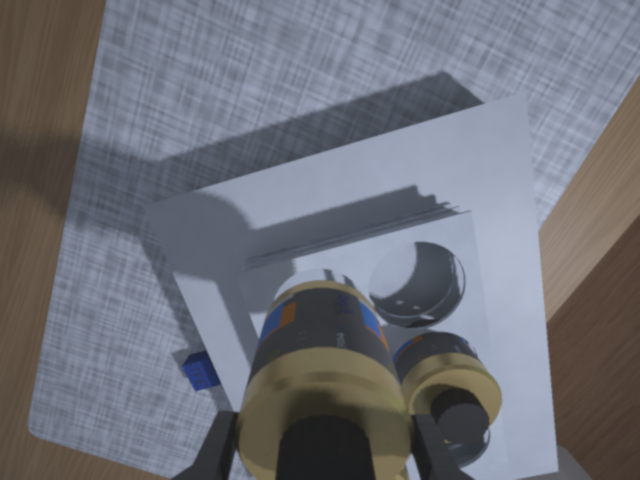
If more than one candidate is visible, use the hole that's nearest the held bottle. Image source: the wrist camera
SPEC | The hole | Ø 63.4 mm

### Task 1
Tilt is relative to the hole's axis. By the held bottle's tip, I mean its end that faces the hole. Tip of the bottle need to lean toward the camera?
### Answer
No
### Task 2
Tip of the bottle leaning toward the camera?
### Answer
Yes
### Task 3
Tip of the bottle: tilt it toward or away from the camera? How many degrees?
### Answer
Away, 4°
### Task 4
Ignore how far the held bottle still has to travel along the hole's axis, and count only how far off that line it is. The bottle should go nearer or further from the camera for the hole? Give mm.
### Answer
Further, 15 mm.
